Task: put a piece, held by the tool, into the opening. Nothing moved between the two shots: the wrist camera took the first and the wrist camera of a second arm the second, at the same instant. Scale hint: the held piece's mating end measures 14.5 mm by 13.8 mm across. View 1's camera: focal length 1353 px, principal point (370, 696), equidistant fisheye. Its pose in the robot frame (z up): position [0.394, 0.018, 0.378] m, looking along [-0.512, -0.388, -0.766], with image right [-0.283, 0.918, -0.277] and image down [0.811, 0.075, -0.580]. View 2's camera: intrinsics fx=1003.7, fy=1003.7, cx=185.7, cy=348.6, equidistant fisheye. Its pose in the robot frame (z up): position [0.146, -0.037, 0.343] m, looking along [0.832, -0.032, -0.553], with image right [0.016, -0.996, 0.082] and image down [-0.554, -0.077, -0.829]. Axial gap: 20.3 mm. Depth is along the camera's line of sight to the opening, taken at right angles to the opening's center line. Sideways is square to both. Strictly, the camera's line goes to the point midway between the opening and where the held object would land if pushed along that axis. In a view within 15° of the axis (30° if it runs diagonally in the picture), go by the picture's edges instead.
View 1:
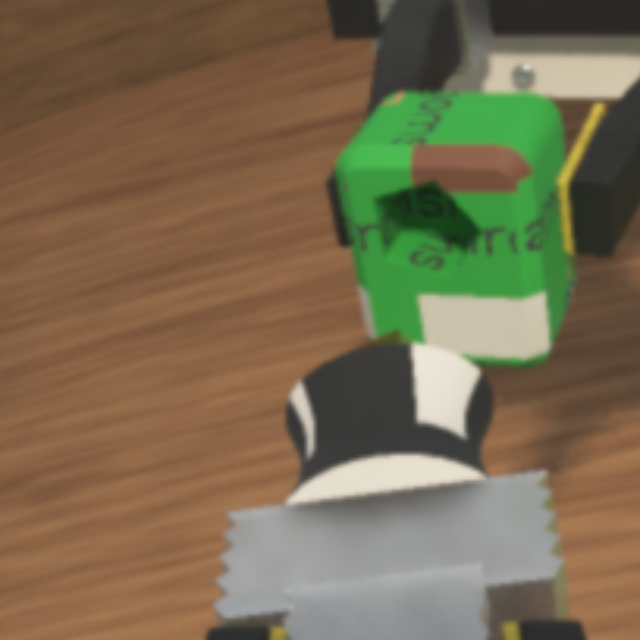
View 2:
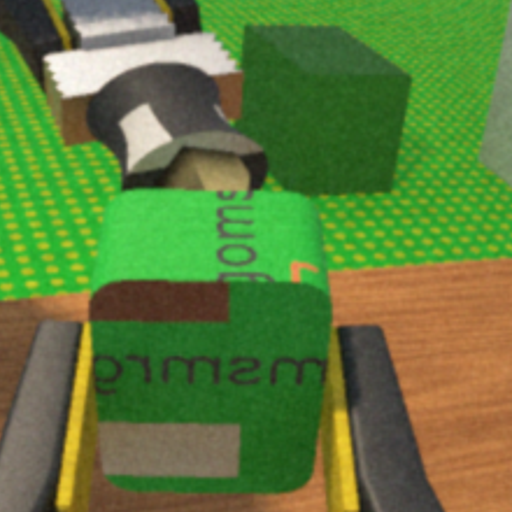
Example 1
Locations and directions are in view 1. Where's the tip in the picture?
(388, 368)
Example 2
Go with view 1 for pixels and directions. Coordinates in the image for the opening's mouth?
(424, 229)
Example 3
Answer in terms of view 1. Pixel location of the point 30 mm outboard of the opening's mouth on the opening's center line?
(348, 355)
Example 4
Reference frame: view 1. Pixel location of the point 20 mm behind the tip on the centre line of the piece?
(390, 457)
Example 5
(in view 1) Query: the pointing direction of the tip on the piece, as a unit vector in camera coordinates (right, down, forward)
[0.00, -0.68, 0.73]
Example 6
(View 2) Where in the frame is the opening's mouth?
(221, 256)
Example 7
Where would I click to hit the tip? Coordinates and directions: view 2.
(218, 221)
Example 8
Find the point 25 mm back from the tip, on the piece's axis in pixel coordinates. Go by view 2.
(168, 133)
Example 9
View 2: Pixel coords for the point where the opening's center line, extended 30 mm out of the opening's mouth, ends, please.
(221, 139)
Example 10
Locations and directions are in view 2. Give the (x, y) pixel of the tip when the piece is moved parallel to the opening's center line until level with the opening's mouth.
(217, 307)
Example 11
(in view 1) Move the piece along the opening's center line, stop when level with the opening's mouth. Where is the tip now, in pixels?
(435, 284)
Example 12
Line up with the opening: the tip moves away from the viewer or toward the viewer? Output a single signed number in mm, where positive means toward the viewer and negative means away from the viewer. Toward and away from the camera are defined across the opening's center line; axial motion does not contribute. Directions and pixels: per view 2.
8.3
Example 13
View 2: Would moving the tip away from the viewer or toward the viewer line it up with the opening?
toward
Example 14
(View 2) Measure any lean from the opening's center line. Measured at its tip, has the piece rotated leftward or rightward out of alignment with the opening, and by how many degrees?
Rightward, 19°
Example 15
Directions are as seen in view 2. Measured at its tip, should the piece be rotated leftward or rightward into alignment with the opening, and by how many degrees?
Leftward, 19°
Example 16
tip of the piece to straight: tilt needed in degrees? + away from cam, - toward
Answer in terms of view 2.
-4°
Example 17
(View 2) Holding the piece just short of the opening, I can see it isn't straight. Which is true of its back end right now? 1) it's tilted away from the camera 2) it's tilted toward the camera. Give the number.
2
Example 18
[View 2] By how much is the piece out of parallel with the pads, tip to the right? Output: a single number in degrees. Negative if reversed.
0
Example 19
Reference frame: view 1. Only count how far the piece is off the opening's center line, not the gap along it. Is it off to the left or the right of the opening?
right
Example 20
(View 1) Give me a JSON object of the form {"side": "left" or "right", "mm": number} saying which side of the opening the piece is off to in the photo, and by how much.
{"side": "right", "mm": 4.9}
